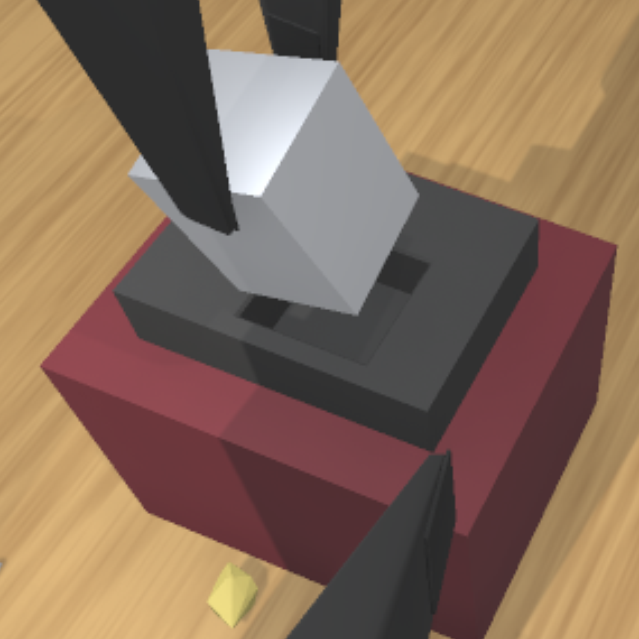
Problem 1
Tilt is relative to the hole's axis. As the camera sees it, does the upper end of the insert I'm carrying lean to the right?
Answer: No
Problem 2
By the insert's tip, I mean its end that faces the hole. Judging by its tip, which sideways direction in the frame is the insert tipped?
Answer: Right
